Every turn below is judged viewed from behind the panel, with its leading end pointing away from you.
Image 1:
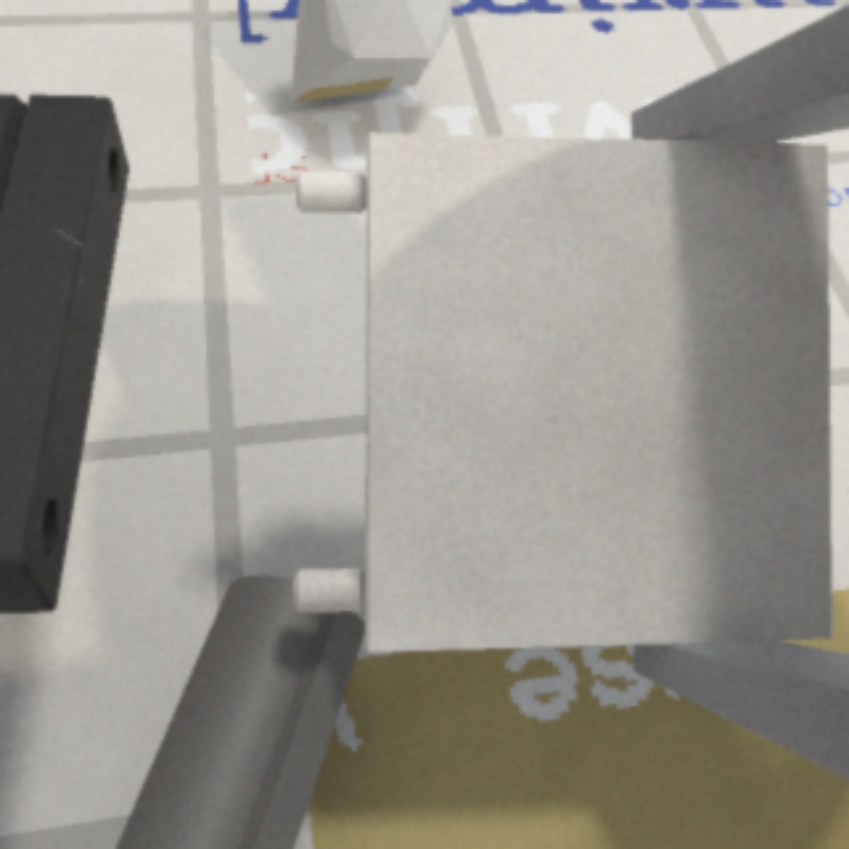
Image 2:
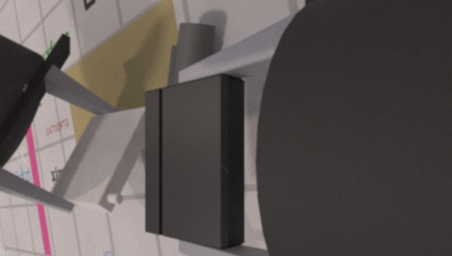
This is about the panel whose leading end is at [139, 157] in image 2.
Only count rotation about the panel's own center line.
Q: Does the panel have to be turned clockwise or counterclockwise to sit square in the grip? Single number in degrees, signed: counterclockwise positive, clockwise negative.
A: 0
